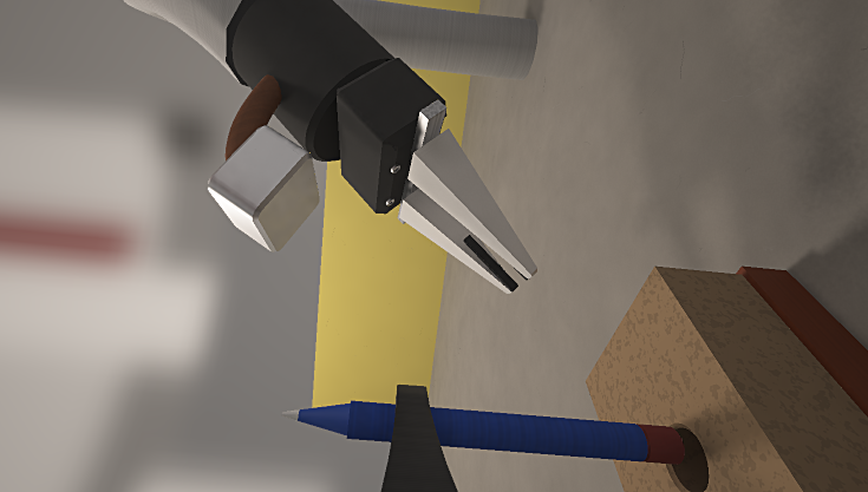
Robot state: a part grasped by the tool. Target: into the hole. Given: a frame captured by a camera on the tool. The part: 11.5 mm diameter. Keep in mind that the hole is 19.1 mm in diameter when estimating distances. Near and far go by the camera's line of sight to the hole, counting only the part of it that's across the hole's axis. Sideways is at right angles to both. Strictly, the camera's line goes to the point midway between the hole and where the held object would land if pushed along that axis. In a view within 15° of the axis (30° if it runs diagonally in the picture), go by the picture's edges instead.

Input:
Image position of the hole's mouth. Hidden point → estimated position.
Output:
[684, 459]
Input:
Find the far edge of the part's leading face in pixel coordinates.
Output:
[665, 444]
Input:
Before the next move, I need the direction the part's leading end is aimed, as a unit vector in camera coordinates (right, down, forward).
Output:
[0.99, 0.10, 0.04]
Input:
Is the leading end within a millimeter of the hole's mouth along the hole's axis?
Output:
Yes
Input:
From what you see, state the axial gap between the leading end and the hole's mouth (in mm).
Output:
0.3 mm
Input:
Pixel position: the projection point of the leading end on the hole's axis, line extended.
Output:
[683, 459]
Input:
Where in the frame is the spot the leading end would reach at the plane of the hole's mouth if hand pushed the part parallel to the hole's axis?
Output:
[675, 445]
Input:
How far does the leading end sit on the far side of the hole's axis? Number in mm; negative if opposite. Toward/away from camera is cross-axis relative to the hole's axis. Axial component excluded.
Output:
+3.0
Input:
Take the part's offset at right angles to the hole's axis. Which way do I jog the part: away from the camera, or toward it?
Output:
toward
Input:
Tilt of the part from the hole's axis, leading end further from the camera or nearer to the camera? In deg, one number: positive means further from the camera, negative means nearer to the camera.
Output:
+2
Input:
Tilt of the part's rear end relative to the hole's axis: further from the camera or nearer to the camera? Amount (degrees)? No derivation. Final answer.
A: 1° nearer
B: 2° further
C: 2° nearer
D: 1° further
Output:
C
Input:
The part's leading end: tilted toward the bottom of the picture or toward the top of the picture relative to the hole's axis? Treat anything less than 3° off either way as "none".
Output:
none
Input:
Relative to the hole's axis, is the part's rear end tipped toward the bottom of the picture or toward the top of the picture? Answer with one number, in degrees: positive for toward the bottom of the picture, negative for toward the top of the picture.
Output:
+1
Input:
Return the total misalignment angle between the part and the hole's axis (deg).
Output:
2°
